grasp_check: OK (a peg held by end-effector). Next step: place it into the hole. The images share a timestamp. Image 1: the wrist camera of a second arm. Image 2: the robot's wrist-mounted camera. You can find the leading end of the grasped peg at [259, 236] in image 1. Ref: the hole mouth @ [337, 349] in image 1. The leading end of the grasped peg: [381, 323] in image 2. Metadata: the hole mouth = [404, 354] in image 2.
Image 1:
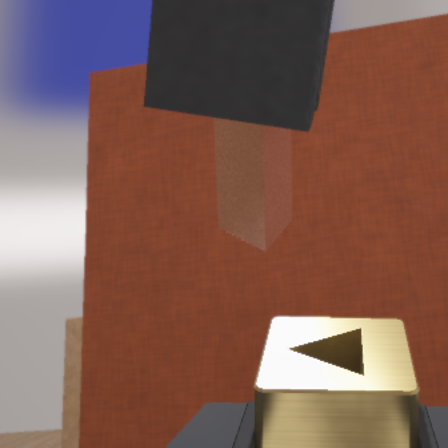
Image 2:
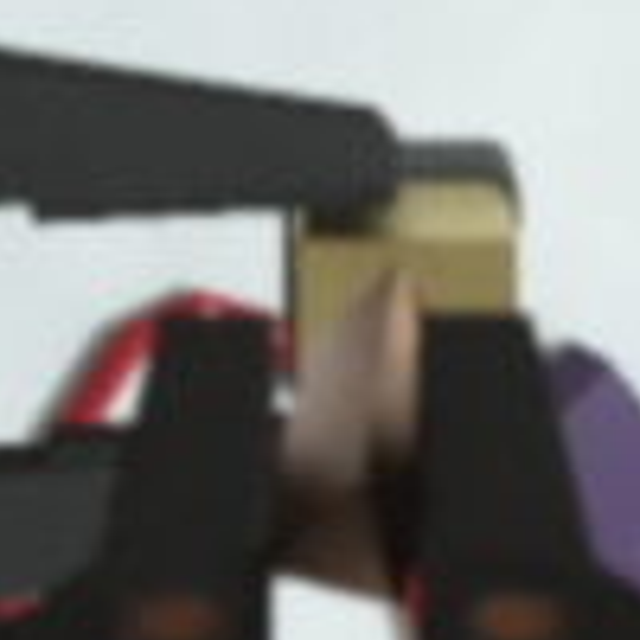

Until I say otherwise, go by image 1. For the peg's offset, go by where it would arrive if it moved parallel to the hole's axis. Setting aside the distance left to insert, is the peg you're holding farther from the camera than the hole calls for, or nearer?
Nearer
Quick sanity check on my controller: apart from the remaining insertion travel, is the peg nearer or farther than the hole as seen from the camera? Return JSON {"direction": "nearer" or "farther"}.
{"direction": "nearer"}
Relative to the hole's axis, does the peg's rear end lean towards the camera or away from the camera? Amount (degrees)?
5° towards
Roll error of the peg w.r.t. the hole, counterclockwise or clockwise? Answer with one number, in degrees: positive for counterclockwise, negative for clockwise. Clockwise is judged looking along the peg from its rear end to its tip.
-14
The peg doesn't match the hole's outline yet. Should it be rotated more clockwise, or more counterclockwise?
It should be rotated more counterclockwise.
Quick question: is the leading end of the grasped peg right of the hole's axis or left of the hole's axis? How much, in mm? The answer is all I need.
12.7 mm left
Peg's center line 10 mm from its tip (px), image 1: [257, 175]
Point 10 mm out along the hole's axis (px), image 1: [337, 293]
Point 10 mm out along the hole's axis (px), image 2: [406, 397]
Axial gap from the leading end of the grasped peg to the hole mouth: 20.5 mm
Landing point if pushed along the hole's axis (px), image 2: [378, 239]
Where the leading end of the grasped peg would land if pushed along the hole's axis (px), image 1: [260, 357]
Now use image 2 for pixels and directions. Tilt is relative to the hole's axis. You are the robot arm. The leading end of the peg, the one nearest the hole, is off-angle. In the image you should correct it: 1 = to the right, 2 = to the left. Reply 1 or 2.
2
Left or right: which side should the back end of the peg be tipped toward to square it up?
Right
